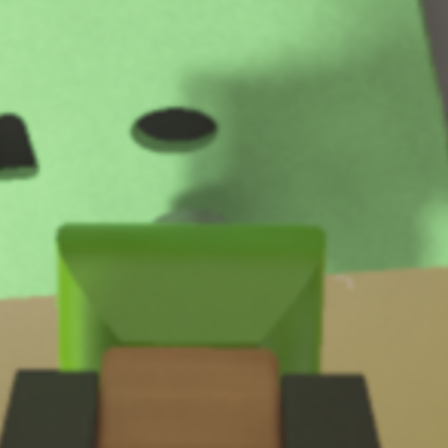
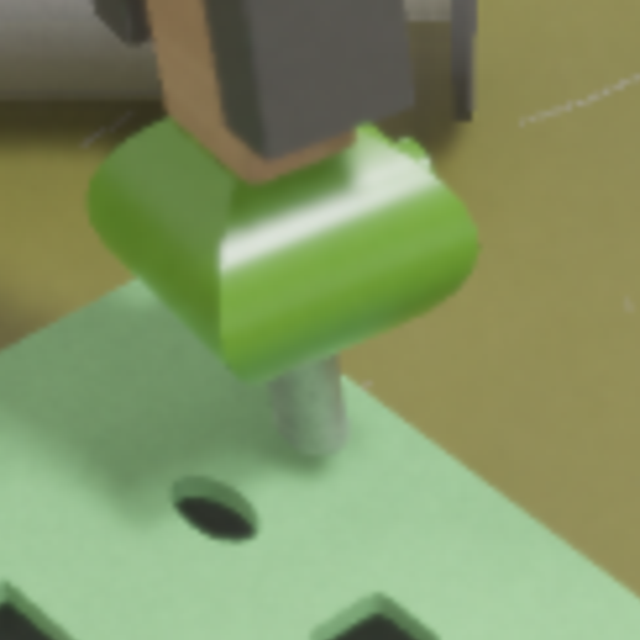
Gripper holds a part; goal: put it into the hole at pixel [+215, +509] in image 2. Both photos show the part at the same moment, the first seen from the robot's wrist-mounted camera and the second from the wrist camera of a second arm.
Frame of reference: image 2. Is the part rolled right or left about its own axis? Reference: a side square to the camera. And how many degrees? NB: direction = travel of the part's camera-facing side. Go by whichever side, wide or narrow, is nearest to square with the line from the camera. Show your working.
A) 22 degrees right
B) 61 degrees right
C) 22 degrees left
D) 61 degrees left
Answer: Across its tip, its midline runs from [285, 440] to [338, 418]
Square to the camera, that would run from [282, 434] to [342, 424]
So it's rolled about 22° right
Final answer: A
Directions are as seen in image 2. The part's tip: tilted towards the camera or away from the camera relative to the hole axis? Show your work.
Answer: If it were straight, the part would be seen about 48° from end-on
It's seen about 56° from end-on
Its rear end leans 56 - 48 = 8° away from the camera, so its tip points towards the camera
Final answer: Towards
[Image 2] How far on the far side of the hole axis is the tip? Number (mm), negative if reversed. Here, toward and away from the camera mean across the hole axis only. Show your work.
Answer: Image 2: tip at [312, 429], hole at [215, 509]
Image 1: tip at [190, 230], hole at [173, 130]
Let g be the gap along the axis, d the offset away from image 2's camera, and s the offset to the right in image 2
s ≈ 7.4 mm
In image 2 it looks 6.0 mm out along the axis: 0.73 g + 0.69 d - 0.01 s = 6.0
In image 1 it looks 4.8 mm across the axis (right is positive): 0.98 d - 0.17 s = 4.8
Solving: g = 2.5 mm, d = 6.2 mm
Final answer: +6.2
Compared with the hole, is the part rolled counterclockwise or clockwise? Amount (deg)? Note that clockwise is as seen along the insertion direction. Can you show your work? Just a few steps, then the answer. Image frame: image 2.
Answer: Across its tip, its midline runs from [285, 440] to [338, 418]
Matched to the hole, that would run from [289, 443] to [335, 415]
So it's rolled about 13° clockwise
Final answer: Clockwise, 13 degrees
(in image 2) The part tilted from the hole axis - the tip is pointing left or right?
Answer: Right
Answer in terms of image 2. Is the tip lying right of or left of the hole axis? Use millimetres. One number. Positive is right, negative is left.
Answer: +7.4
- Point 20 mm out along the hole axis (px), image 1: [127, 253]
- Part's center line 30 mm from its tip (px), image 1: [189, 420]
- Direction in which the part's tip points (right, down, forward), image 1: [0.05, -0.44, 0.89]
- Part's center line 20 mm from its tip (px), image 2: [274, 201]
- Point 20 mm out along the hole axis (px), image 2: [212, 302]
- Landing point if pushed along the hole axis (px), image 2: [311, 454]
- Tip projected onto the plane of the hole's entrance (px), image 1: [195, 215]
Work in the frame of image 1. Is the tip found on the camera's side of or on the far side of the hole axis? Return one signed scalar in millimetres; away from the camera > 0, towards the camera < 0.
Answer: +8.4
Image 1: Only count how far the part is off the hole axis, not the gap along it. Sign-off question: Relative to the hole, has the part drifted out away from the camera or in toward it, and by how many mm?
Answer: Out away from the camera, 8.4 mm
